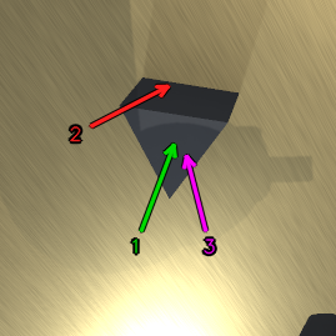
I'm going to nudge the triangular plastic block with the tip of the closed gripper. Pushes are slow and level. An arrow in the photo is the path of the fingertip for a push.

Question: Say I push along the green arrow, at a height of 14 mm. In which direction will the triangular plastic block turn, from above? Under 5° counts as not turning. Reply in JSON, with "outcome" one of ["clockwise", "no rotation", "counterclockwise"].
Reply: {"outcome": "counterclockwise"}
